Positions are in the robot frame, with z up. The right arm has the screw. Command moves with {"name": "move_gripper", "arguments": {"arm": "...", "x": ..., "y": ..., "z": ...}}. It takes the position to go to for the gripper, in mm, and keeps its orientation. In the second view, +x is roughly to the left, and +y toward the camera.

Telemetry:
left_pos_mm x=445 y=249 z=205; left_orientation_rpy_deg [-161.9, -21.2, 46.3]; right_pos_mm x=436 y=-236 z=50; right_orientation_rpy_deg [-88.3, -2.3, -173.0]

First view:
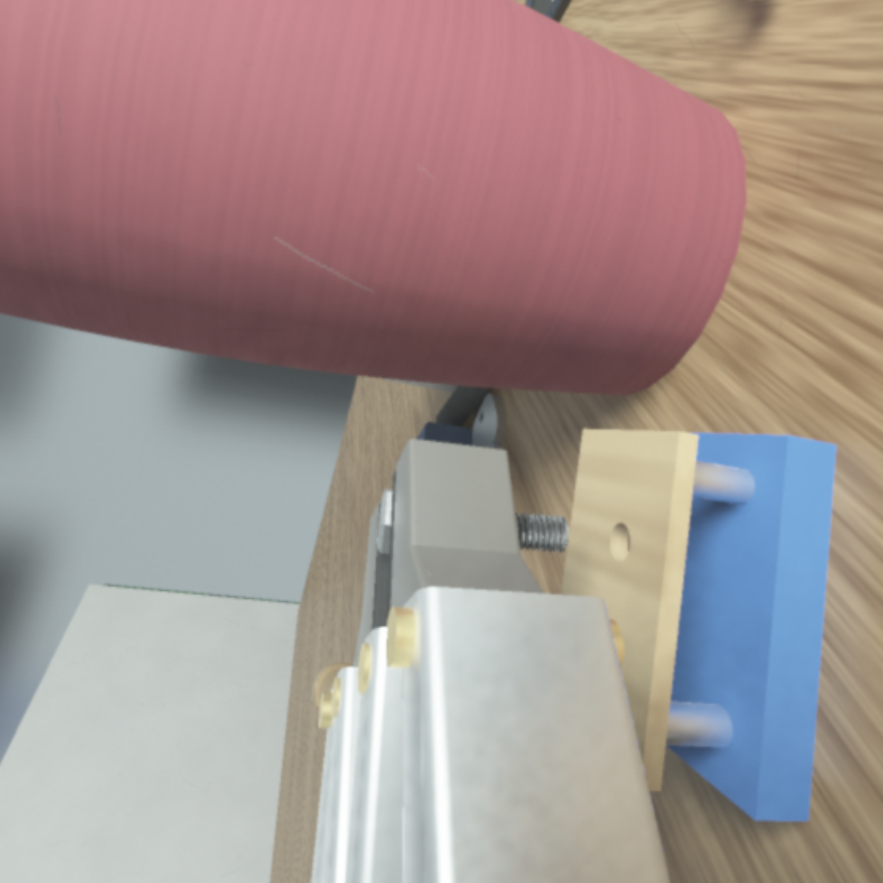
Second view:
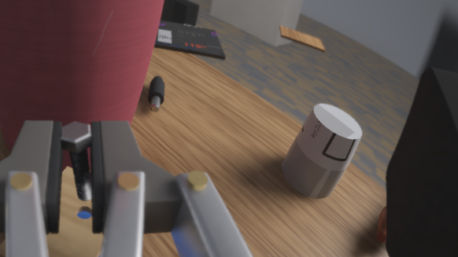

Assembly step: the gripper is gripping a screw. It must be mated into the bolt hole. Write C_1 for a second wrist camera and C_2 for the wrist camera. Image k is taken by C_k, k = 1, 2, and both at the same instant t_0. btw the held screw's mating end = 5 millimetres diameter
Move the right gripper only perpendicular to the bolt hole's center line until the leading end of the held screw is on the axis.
{"name": "move_gripper", "arguments": {"arm": "right", "x": 436, "y": -236, "z": 50}}
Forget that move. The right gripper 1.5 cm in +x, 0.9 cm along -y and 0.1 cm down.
{"name": "move_gripper", "arguments": {"arm": "right", "x": 451, "y": -245, "z": 49}}
